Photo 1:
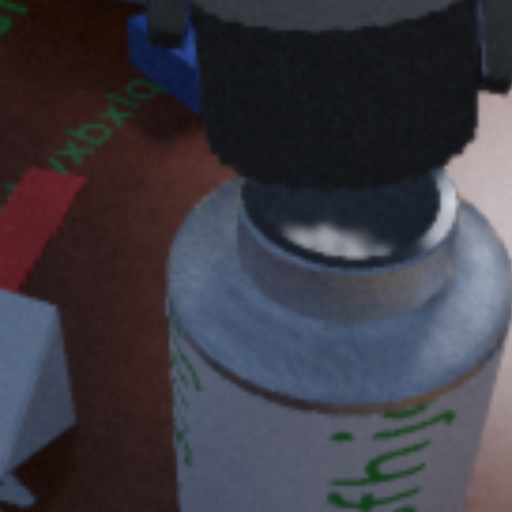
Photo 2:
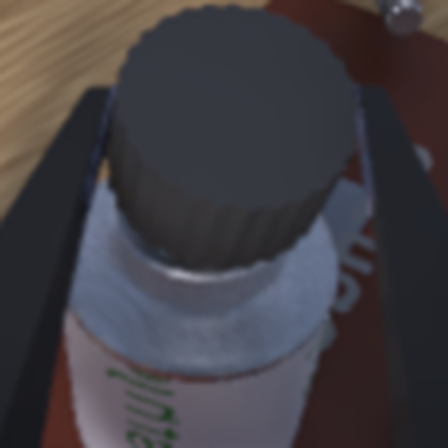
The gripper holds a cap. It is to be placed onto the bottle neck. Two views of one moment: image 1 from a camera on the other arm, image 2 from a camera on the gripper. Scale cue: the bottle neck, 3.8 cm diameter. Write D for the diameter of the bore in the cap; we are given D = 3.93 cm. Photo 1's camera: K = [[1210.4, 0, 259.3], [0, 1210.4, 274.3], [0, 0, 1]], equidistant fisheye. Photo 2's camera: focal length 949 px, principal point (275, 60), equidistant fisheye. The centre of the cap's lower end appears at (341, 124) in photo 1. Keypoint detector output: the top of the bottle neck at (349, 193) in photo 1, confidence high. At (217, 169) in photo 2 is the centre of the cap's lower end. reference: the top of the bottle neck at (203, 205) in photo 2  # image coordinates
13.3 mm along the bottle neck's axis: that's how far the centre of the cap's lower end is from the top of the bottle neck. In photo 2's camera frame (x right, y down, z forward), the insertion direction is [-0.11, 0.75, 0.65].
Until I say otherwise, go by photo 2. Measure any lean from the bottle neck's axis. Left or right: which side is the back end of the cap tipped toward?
Right

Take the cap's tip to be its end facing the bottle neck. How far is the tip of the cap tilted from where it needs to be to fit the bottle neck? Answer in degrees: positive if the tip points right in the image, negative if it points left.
-7°

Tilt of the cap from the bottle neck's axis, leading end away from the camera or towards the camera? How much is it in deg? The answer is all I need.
away, 12°

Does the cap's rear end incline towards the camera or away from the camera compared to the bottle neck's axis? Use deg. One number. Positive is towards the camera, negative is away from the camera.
12

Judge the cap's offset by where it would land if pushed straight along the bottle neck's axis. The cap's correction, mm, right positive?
-2.1 mm

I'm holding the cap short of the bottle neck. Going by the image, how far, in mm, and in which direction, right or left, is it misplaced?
2.1 mm, right

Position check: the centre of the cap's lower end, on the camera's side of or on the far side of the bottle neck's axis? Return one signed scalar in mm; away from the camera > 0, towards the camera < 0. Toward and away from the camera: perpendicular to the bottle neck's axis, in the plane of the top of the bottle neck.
-1.5

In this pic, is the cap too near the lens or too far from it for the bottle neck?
Too near
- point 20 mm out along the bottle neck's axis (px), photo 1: (357, 97)
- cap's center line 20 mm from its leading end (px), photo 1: (334, 9)
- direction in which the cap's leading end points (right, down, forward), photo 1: [0.08, 0.84, 0.54]
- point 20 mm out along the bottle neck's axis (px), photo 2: (208, 139)
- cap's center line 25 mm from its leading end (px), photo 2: (240, 99)
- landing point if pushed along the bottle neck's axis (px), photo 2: (212, 211)
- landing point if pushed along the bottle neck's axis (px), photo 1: (336, 186)
